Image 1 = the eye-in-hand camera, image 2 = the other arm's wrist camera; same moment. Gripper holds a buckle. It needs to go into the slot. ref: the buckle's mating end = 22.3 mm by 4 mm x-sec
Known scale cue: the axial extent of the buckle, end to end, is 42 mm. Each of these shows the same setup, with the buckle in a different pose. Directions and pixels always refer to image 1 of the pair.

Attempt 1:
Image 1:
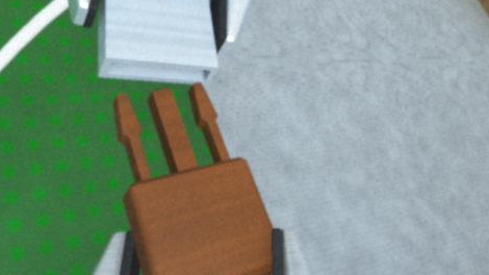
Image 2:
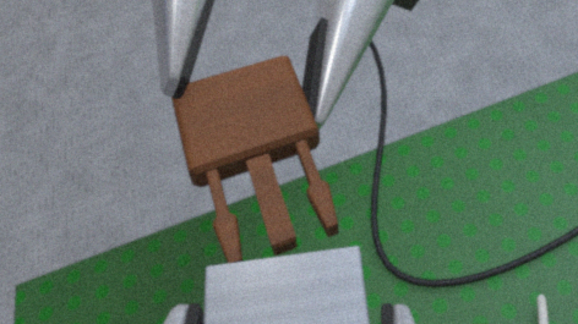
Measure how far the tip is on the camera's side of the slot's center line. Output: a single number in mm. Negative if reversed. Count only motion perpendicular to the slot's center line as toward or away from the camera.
-1.8

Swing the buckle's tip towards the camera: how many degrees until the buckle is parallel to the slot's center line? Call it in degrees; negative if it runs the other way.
-4

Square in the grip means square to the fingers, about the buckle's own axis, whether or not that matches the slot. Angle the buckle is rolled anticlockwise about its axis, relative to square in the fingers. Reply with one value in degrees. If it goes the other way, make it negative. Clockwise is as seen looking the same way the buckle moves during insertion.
-27

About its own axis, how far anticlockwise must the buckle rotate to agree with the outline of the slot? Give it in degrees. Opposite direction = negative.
0

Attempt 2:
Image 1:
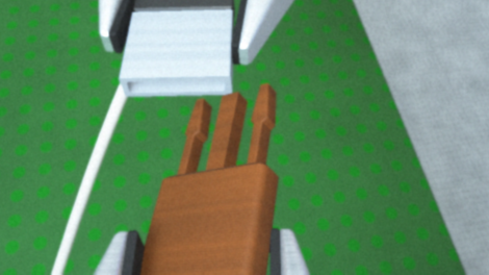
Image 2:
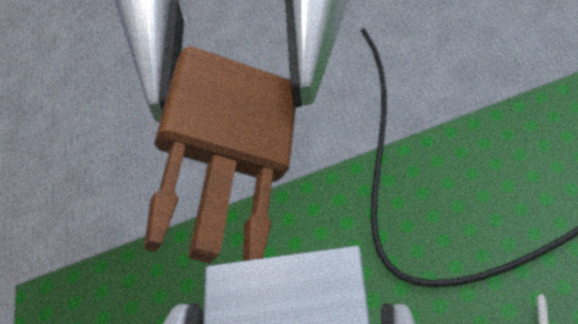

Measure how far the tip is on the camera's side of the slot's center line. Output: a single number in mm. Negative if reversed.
+2.2

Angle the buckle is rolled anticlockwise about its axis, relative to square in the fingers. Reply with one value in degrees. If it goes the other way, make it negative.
+29

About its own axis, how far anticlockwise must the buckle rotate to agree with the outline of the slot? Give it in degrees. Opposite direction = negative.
-29

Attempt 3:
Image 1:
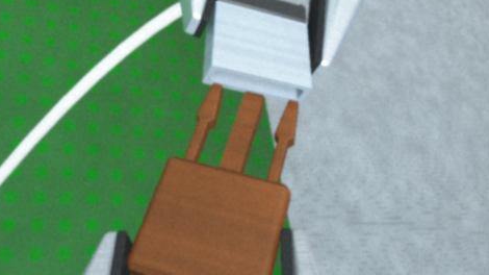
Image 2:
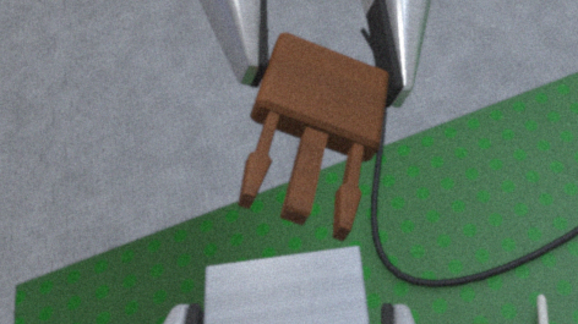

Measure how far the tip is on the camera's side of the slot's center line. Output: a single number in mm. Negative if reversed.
+4.9

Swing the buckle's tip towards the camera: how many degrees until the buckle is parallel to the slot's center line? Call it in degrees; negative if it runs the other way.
-2

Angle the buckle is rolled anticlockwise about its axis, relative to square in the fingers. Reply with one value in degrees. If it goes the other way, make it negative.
0

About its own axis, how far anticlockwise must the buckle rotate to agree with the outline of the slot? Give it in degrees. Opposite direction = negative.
-24

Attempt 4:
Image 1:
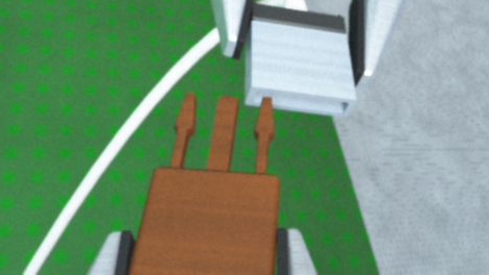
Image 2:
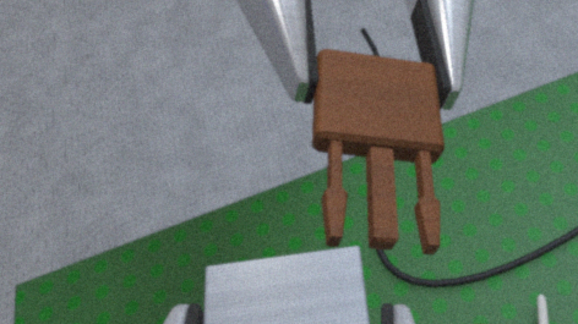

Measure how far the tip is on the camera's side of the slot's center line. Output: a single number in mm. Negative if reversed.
+3.7

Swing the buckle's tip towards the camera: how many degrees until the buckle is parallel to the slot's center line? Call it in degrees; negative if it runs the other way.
+2

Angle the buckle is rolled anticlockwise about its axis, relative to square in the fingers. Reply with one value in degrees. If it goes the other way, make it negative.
0

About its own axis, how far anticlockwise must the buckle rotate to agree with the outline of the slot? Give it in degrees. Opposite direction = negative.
-15
